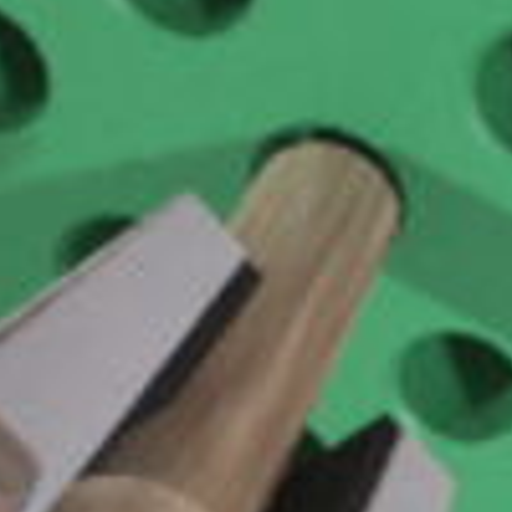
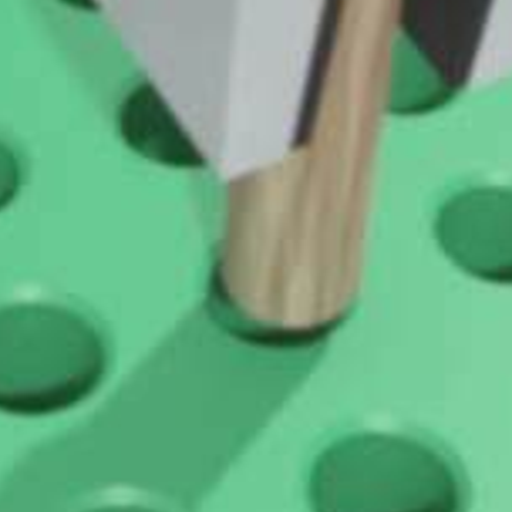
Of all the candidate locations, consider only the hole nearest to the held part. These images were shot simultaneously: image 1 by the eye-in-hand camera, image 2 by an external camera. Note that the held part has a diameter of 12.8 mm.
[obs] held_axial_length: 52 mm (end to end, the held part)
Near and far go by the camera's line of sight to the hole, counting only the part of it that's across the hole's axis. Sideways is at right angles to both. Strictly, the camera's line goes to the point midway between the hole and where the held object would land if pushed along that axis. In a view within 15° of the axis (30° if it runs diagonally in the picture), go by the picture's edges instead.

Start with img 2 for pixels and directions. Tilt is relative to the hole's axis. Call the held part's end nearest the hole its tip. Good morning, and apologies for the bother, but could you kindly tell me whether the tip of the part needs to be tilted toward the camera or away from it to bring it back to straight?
Toward
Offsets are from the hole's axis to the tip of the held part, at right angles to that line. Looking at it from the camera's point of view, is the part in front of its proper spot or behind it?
front
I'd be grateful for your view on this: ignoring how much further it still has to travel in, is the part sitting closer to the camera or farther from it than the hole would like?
closer
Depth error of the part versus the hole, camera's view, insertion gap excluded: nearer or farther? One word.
nearer
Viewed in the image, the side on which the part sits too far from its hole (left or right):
Right
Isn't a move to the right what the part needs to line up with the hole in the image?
No
